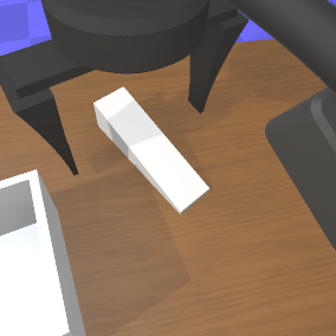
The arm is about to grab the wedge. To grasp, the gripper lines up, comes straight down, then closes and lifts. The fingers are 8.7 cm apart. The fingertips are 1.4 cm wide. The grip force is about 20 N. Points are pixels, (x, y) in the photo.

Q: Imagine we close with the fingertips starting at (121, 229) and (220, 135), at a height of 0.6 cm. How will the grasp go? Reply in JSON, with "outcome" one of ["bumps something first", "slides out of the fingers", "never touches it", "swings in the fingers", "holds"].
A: {"outcome": "holds"}
